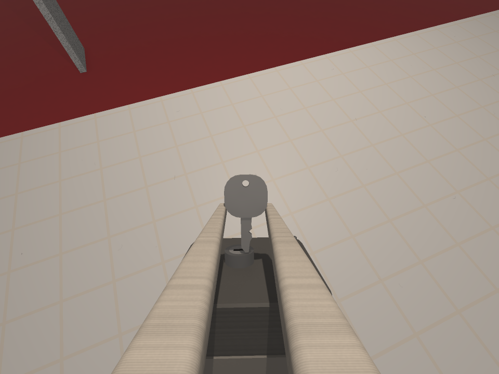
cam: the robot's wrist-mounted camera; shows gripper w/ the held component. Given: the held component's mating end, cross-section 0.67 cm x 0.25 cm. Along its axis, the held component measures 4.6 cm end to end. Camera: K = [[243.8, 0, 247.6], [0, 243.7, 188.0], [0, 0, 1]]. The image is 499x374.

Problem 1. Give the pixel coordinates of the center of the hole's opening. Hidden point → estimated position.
(239, 249)

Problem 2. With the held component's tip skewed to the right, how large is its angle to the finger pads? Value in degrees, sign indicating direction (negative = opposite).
1

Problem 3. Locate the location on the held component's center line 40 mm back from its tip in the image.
(245, 185)

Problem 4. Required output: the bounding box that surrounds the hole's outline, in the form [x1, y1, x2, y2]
[233, 248, 245, 250]

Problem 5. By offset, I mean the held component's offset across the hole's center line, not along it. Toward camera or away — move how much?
5.3 mm away from the camera.

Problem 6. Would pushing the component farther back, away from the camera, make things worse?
No

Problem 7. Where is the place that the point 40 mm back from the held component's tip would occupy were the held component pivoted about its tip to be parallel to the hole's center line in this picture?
(245, 185)

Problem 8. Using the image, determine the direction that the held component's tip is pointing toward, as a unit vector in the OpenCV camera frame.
[0.02, 0.99, 0.15]

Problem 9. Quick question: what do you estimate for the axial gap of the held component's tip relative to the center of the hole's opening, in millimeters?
1.1 mm

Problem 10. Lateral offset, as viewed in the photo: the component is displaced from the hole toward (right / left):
Right

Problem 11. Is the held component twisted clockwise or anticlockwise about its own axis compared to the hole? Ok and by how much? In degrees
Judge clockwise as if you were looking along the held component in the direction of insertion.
Hard to tell from this view: somewhere between 25° clockwise and 17° anticlockwise. I'd look again from closer, or from another side.

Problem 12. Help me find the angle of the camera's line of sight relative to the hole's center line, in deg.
67°

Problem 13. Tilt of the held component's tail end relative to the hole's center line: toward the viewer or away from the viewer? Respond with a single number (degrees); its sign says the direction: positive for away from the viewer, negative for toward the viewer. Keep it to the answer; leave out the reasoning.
0

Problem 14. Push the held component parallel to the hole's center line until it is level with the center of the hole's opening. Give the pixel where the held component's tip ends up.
(247, 253)
